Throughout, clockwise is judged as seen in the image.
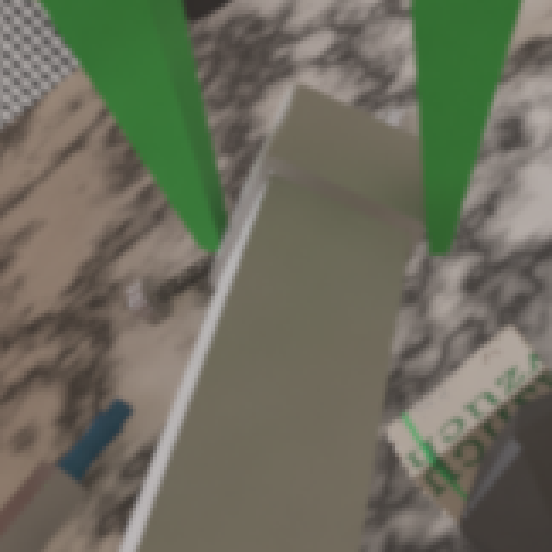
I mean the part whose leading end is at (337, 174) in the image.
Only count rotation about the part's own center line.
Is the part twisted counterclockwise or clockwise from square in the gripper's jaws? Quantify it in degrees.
clockwise, 26°
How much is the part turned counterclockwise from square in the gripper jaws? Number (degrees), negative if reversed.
-26
